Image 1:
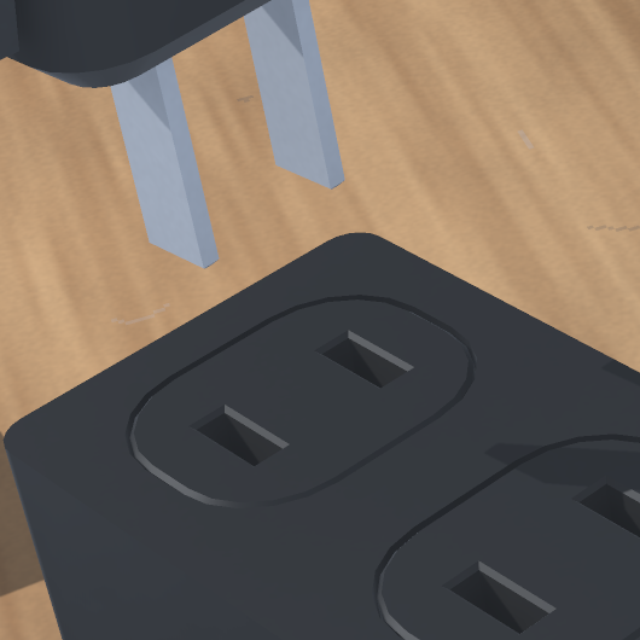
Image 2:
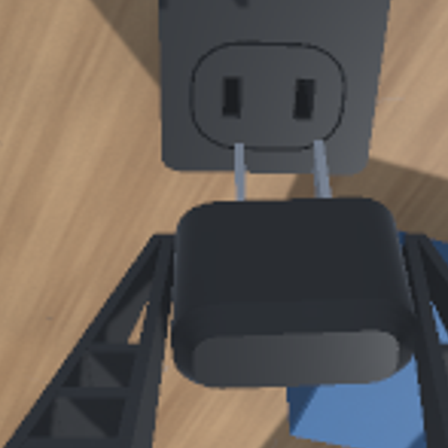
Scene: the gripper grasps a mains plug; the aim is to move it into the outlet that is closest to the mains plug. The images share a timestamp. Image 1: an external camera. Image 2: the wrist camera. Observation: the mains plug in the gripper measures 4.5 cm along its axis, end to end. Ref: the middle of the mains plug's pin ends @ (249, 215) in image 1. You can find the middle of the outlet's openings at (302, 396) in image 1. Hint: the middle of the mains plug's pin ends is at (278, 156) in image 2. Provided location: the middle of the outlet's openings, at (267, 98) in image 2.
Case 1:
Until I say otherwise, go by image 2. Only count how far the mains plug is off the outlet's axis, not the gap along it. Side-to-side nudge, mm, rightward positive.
-1.0 mm
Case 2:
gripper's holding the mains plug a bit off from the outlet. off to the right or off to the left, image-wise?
to the right
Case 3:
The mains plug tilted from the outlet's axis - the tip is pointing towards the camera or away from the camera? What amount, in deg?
0 deg
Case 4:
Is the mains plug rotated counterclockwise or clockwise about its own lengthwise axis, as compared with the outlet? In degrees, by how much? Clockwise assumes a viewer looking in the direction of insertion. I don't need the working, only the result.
4 deg counterclockwise
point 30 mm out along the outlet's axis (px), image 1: (228, 66)
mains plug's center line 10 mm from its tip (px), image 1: (223, 100)
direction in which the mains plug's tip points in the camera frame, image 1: [0.12, 0.81, 0.58]
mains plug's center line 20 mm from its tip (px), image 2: (285, 235)
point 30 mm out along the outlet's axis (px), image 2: (275, 203)
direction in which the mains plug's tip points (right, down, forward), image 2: [-0.06, -0.65, 0.76]
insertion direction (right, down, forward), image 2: [-0.06, -0.65, 0.76]
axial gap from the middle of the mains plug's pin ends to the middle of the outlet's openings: 17.6 mm
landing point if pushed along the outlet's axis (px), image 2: (273, 98)
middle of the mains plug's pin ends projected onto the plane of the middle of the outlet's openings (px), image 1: (291, 402)
